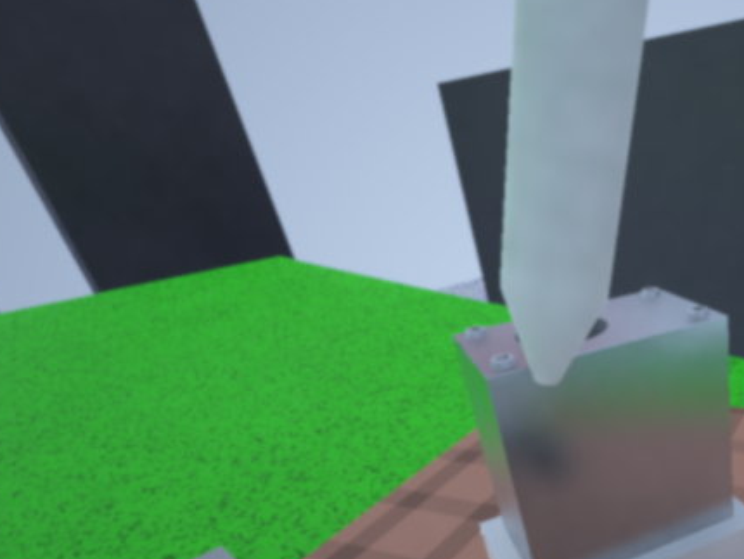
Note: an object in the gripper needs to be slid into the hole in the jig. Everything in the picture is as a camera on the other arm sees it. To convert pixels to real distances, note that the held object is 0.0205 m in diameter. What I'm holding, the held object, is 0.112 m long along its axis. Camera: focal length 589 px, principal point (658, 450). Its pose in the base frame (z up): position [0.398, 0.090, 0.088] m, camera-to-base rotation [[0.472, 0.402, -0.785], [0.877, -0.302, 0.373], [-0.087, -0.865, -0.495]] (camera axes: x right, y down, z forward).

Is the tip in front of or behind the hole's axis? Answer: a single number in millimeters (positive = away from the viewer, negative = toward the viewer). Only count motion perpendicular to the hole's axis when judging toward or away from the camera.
-35.4

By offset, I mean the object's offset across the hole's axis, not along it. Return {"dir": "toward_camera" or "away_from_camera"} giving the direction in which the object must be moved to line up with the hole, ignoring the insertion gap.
{"dir": "away_from_camera"}

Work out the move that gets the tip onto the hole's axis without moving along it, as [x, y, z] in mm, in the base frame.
[-32.4, 15.1, 0.0]

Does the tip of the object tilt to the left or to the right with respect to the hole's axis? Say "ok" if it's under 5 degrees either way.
left

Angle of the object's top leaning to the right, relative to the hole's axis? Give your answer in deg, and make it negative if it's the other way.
15.1

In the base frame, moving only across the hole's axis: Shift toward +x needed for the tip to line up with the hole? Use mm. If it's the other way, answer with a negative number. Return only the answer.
-32.4

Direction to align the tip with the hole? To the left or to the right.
right

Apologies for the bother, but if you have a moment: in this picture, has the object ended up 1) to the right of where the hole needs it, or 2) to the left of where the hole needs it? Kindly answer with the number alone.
2

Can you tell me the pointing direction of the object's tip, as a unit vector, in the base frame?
[-0.10, -0.24, -0.96]

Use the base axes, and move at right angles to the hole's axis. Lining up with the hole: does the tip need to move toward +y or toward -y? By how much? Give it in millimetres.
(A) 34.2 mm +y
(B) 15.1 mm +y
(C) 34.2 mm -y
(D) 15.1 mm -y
B

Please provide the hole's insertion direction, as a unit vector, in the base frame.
[0.00, 0.00, -1.00]
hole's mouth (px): (561, 330)
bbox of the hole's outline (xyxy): [515, 315, 608, 346]
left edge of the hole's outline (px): (515, 337)
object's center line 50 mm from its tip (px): (572, 106)
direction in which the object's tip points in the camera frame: [-0.18, 0.87, 0.47]

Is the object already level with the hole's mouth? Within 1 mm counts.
yes
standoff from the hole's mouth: 0.8 mm
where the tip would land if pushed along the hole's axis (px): (547, 383)
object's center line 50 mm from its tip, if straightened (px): (492, 101)
